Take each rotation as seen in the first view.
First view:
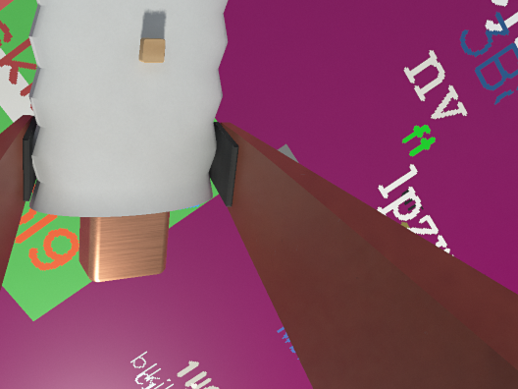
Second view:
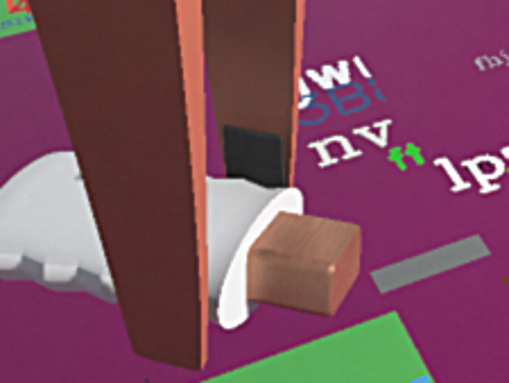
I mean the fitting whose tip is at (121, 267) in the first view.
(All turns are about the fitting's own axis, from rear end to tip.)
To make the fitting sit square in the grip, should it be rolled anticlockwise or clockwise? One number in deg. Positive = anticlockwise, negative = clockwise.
-17
